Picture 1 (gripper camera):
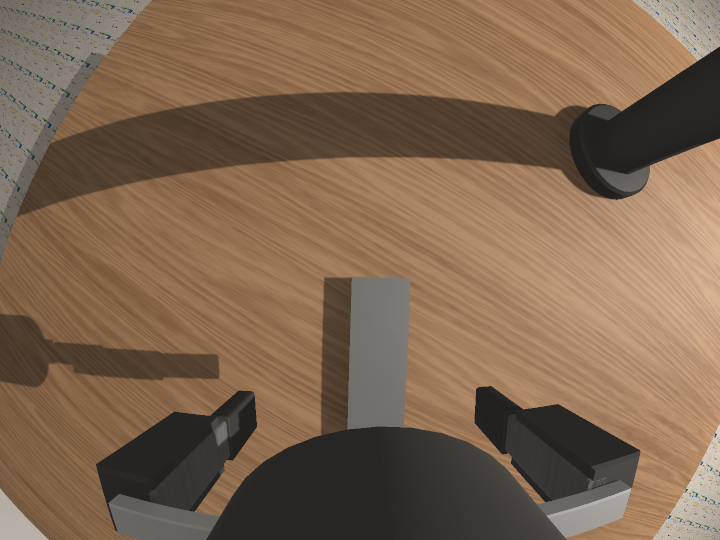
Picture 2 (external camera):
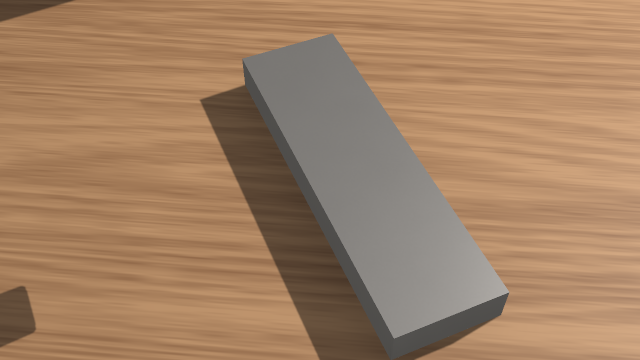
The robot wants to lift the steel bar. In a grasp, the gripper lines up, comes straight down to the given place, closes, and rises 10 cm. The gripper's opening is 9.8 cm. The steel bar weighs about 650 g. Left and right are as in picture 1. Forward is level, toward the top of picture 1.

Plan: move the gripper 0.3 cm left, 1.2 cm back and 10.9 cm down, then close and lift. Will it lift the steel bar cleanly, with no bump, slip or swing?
Yes

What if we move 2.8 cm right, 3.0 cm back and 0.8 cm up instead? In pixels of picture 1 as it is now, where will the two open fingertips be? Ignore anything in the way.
[317, 481] and [529, 464]

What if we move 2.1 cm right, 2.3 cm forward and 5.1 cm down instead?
[315, 344] and [483, 339]
